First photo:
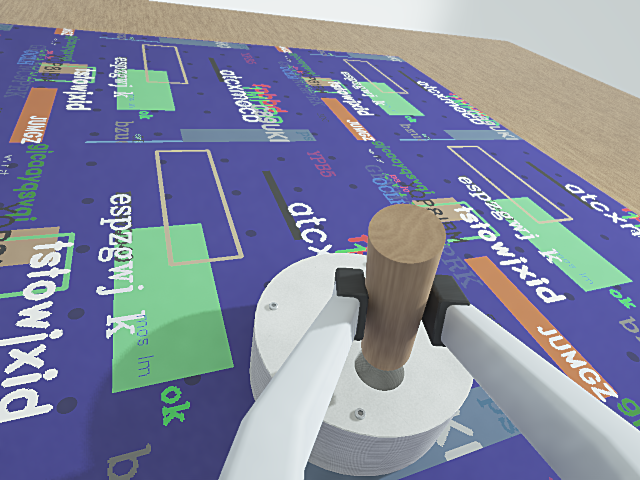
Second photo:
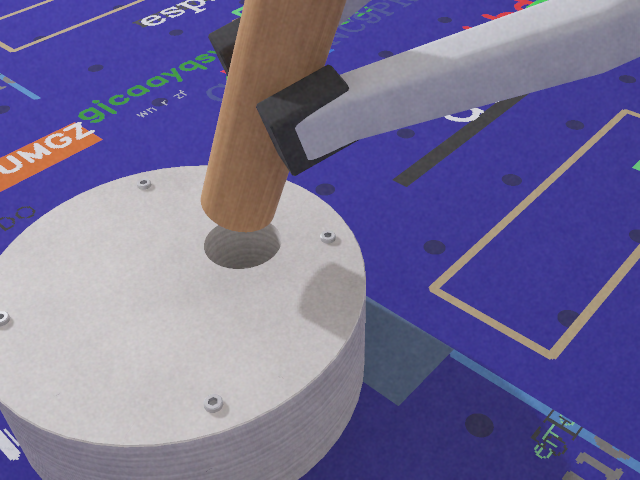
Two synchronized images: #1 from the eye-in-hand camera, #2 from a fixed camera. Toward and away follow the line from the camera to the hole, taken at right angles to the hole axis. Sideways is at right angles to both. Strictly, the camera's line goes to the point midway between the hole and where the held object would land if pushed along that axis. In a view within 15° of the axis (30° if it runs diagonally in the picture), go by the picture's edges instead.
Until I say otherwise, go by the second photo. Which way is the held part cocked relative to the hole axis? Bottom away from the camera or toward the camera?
away

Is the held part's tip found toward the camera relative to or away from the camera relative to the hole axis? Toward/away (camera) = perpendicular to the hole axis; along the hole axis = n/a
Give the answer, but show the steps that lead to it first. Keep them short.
The second photo: bottom at (238, 204), hole at (242, 242)
The first photo: bottom at (386, 346), hole at (379, 367)
Let g be the gap along the axis, d the offset away from the second photo's camera, and s the offset to the right in the second photo
s ≈ 0.2 mm
In the second photo it looks 10.5 mm out along the axis: 0.75 g + 0.66 d = 10.5
In the first photo it looks -1.0 mm across the axis (right is positive): 0.99 d + 0.15 s = -1.0
Solving: g = 14.9 mm, d = -1.0 mm
Answer: toward

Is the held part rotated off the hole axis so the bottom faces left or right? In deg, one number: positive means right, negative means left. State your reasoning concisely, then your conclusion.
Bottom at (238, 204)
50 mm back along its center line: (281, 50)
If it were straight, that would be at (215, 33)
The difference has a component of 62.4 px right
At about 4.4 px/mm, that's 62.4 / 4.4 = 14.2 mm
Its upper end leans asin(14.2 / 50) = 16° that way, so its bottom points left
Answer: -16
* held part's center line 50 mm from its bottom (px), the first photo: (397, 282)
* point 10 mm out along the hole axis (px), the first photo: (385, 353)
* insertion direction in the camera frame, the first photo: [-0.17, 0.78, 0.61]
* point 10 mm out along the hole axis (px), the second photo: (239, 215)
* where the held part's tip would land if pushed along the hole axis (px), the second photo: (243, 244)
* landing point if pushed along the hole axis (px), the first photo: (377, 366)

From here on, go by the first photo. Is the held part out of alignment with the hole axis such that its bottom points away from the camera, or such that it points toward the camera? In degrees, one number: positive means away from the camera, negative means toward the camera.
18

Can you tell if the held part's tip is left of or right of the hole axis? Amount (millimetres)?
left, 1.0 mm
